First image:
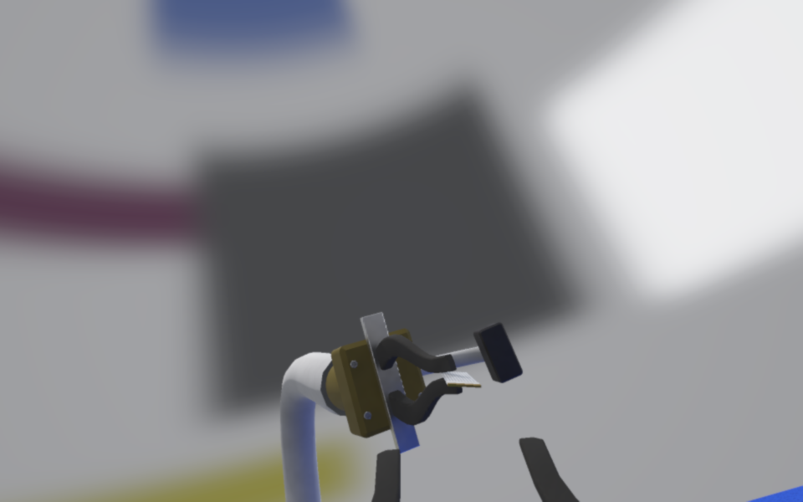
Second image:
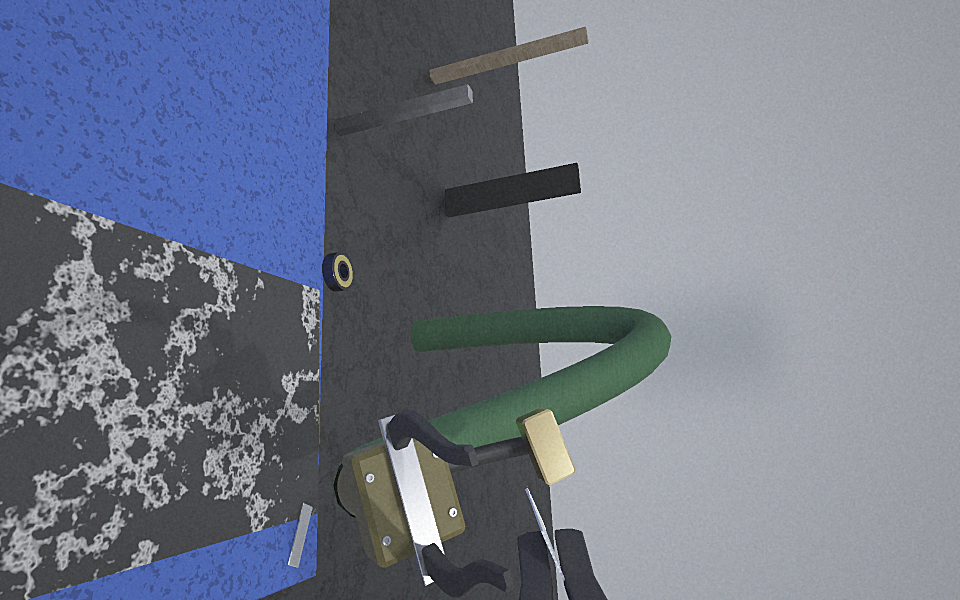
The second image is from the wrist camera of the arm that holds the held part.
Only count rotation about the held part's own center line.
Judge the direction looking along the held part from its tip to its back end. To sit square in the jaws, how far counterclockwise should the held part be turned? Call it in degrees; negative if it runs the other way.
19
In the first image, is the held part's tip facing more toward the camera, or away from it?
Toward
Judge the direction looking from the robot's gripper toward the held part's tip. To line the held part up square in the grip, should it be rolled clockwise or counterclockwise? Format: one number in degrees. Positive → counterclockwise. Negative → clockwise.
-19
